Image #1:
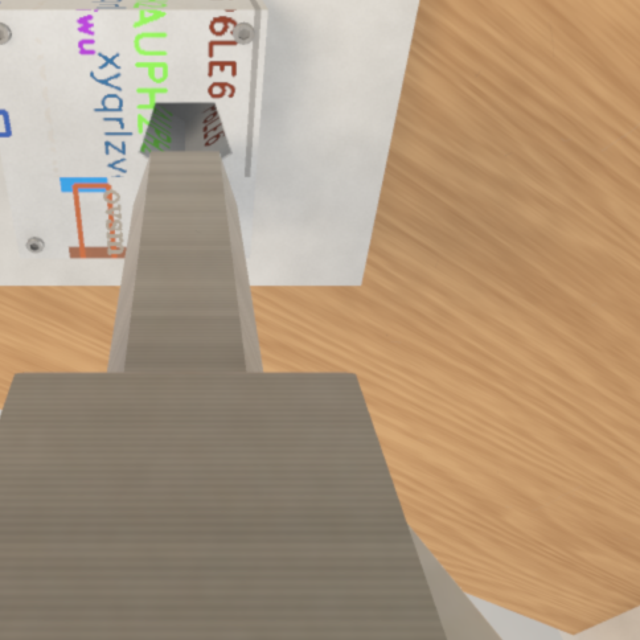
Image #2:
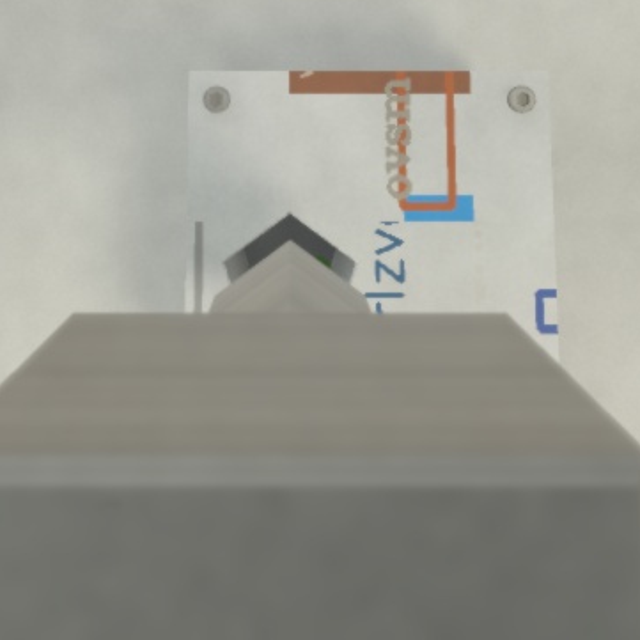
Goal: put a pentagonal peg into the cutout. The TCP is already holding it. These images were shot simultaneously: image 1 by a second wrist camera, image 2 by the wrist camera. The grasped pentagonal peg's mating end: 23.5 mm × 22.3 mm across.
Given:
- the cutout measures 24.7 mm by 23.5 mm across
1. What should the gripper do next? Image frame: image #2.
It's lined up and straight, so slide it straight in.

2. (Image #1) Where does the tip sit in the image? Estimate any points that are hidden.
[185, 189]

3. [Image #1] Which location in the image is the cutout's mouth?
[185, 139]

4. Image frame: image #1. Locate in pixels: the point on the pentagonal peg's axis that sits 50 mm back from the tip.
[185, 380]

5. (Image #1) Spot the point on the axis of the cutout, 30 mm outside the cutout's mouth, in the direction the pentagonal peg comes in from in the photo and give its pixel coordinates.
[185, 202]

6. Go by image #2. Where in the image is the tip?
[290, 320]

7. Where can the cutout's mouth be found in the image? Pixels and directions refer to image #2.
[290, 284]

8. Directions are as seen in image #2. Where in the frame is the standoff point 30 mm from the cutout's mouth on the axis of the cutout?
[290, 331]

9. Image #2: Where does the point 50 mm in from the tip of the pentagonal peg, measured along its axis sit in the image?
[290, 467]

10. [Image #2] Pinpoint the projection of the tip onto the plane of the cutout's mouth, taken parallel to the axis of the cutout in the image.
[290, 283]

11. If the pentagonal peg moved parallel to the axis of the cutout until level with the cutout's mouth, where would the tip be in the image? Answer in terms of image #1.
[185, 140]

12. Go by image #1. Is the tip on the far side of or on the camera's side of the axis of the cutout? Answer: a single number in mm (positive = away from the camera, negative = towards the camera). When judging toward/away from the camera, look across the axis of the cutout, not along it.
0.2
